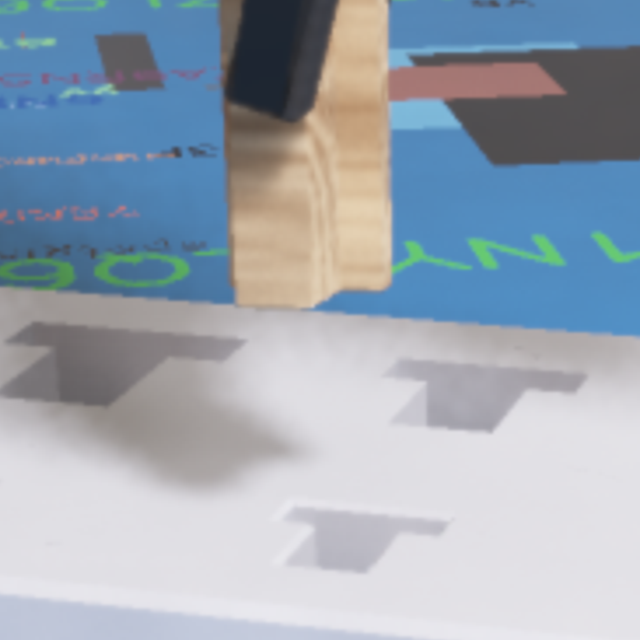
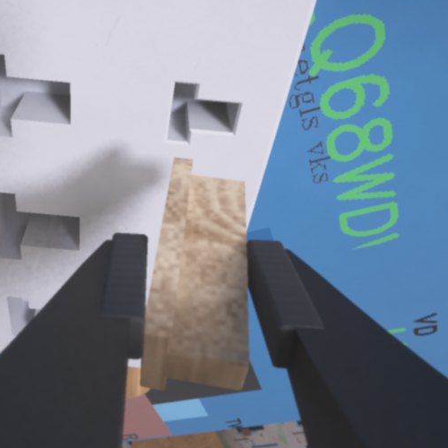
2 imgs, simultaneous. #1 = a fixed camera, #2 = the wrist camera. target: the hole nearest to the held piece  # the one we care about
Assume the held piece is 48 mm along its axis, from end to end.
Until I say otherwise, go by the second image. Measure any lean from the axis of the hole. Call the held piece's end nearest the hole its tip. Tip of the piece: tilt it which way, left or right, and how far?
7° to the left

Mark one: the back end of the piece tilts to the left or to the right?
left

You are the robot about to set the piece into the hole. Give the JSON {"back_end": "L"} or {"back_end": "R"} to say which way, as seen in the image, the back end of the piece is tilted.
{"back_end": "L"}

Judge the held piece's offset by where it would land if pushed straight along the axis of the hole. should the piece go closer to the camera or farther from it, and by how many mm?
closer to the camera, 4.9 mm

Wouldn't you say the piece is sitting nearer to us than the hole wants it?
No

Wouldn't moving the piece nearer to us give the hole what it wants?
Yes

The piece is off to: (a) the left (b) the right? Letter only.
a

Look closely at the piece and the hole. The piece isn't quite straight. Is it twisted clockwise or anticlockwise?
anticlockwise

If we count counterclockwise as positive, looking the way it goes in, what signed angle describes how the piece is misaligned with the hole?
3°
